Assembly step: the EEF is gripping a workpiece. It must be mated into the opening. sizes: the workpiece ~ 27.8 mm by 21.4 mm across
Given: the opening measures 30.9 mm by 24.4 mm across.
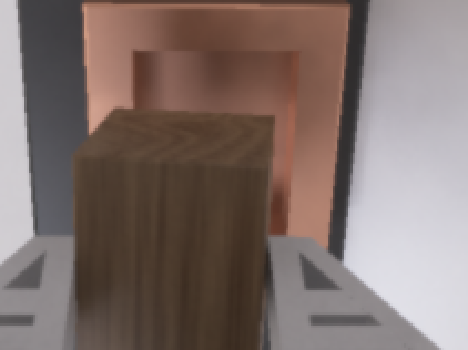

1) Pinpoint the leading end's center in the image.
(192, 209)
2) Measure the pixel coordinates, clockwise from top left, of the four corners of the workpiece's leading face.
(115, 106), (275, 115), (265, 307), (116, 295)
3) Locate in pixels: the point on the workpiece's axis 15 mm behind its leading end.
(176, 253)
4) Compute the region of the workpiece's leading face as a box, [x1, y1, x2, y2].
[115, 106, 275, 307]
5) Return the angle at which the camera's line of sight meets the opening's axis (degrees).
25 degrees
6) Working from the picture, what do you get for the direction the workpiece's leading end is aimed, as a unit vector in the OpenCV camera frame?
[0.13, -0.28, 0.95]
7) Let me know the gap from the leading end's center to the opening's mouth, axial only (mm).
15.3 mm
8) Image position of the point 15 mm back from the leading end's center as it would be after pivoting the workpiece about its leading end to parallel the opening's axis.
(194, 269)
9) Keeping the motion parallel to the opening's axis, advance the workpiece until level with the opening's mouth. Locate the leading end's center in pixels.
(190, 161)
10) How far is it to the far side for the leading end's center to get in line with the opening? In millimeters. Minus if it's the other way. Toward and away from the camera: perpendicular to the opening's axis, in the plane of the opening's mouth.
-2.1
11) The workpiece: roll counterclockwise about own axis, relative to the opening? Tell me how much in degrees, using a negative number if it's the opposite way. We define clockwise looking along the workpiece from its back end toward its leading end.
0
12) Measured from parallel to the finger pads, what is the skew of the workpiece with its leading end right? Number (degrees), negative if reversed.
8
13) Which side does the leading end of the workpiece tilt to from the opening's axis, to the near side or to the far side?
far side
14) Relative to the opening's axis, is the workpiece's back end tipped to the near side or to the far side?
near side
